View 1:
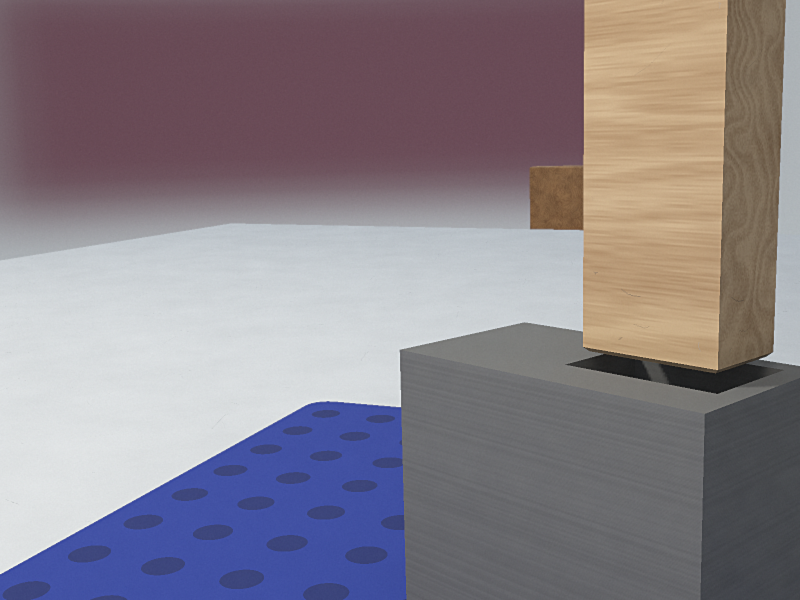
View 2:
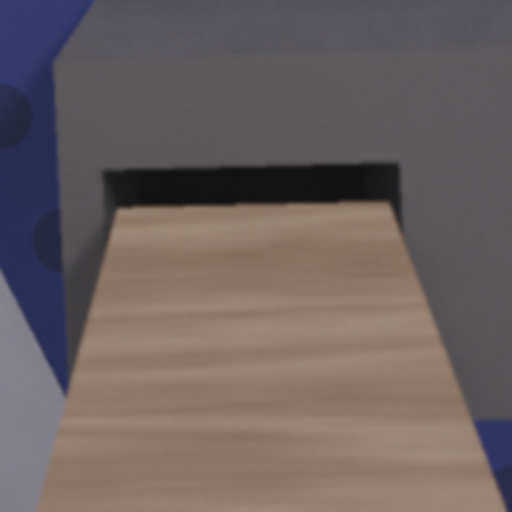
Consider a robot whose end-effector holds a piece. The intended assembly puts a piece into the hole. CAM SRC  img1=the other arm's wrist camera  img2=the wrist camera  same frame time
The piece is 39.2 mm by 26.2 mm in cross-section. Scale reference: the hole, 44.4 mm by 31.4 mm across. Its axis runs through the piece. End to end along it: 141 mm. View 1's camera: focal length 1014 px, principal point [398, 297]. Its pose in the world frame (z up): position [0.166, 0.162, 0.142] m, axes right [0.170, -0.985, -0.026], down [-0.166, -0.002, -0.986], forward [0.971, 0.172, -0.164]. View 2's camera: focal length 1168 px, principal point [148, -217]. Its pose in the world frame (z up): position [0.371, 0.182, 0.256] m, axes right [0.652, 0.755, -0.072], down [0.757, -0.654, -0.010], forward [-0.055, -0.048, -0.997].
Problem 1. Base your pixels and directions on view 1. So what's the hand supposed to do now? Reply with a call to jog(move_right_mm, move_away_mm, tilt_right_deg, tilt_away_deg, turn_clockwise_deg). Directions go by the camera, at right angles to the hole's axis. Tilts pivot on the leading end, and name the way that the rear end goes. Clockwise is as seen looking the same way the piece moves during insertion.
jog(-0.9, -1.6, 0, 0, 0)
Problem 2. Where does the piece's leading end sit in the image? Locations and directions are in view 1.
[675, 353]
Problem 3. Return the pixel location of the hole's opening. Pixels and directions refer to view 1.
[672, 367]
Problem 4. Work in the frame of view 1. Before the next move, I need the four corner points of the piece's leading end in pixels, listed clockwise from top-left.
[589, 351], [642, 337], [766, 356], [715, 373]
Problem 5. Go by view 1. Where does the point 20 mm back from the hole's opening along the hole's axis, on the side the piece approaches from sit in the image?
[673, 290]
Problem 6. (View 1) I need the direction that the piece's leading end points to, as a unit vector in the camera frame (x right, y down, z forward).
[0.02, 0.99, 0.16]
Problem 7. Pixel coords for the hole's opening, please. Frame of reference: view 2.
[254, 271]
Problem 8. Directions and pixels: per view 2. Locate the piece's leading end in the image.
[256, 293]
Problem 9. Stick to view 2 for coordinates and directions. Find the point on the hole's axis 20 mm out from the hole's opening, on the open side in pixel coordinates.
[257, 333]
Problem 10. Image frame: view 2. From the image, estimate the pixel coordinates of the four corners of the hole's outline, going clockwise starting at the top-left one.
[101, 169], [399, 161], [410, 376], [111, 379]
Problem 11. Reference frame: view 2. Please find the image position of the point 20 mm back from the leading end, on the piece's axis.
[259, 359]
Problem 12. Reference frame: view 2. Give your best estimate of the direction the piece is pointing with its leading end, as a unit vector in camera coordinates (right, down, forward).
[0.07, 0.01, 1.00]
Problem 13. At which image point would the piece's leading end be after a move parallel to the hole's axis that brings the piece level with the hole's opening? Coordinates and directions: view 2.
[255, 284]
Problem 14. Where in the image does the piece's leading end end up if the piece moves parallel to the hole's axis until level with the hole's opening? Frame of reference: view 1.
[675, 365]
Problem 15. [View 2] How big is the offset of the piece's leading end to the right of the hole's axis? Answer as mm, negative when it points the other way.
0.1
